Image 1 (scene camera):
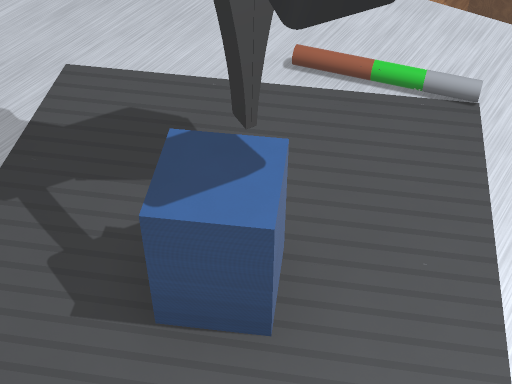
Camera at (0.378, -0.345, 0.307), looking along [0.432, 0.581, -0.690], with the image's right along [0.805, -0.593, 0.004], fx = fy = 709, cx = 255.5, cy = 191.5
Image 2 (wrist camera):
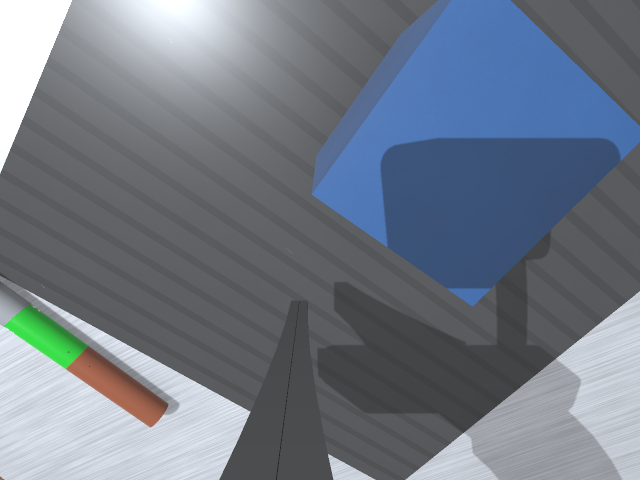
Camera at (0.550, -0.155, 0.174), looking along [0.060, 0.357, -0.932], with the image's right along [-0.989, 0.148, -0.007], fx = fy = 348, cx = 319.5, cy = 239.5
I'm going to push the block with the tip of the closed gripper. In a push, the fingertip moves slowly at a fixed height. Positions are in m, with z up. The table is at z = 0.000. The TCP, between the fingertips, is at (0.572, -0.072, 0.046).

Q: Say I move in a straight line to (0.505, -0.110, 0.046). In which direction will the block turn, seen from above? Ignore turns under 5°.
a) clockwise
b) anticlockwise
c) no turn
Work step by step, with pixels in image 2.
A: The push goes from (300, 316) to (458, 211).
In image 2, it goes mostly right.
The center of mass is at (430, 147). Projected to the push's height, it's at (435, 149).
The push's line passes below the center of mass.
Pushing right, below the center of mass, turns it counterclockwise.
Answer: b
